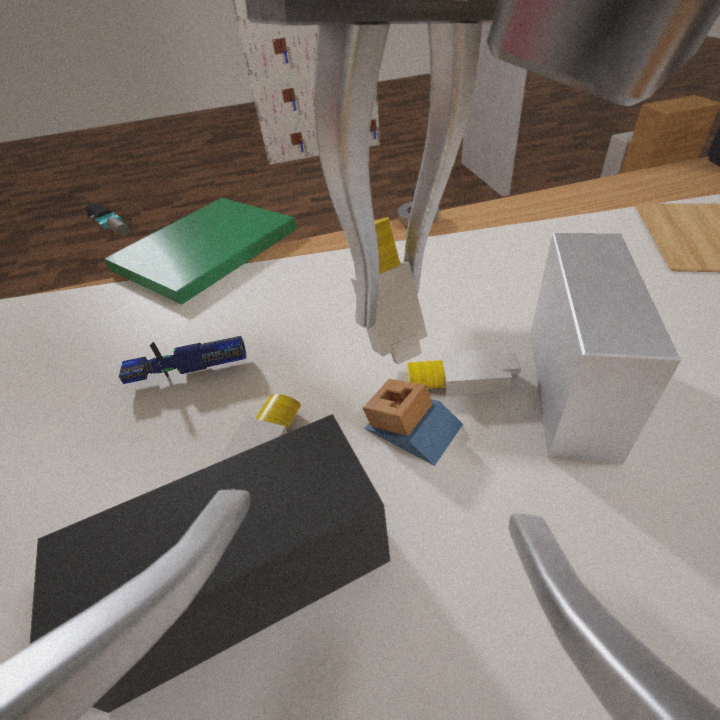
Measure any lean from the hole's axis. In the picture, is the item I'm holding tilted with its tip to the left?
Yes
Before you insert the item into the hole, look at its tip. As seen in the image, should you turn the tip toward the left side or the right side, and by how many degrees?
The right side, 5 degrees
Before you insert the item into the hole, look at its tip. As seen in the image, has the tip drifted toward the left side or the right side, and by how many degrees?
The left side, 5 degrees
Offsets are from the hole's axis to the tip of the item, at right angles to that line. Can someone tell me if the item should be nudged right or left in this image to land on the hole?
It should be nudged left.
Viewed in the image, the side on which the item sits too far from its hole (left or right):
Right
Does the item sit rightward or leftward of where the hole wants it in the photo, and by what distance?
Rightward, 9 mm
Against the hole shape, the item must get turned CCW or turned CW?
CCW
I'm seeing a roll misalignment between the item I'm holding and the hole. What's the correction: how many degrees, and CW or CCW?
26° CCW
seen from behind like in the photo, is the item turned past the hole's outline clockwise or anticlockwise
clockwise
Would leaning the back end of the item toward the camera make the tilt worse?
No
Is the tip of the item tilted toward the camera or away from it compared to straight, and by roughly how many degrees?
Toward the camera, 7°
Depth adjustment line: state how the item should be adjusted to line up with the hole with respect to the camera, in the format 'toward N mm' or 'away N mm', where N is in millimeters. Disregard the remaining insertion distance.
away 9 mm
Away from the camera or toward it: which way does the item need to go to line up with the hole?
away
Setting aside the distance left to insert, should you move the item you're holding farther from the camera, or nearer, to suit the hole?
Farther
